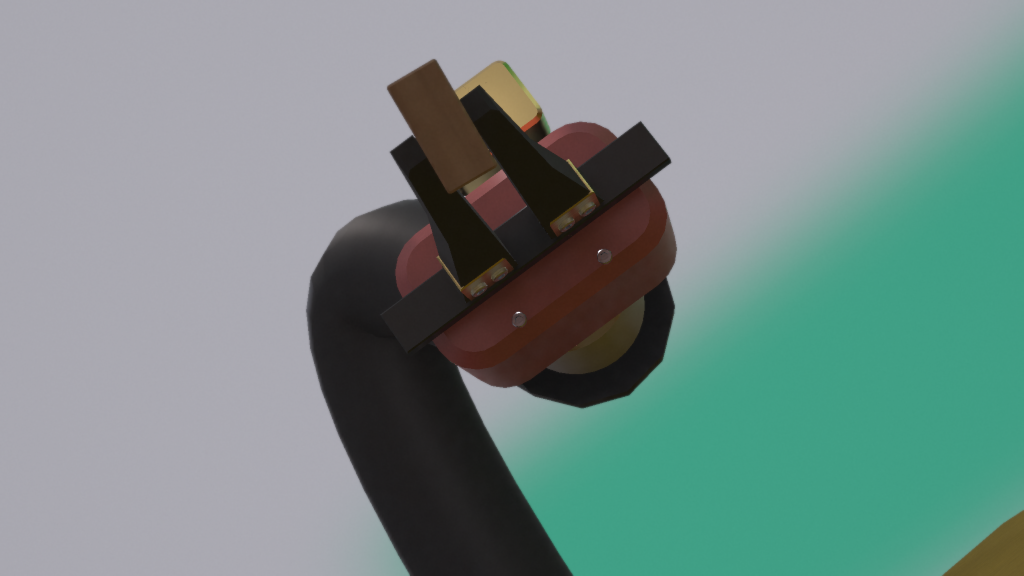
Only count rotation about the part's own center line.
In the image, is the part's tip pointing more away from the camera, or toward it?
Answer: toward
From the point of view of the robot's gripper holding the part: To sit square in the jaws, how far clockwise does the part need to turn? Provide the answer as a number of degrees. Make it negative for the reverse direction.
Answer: 6
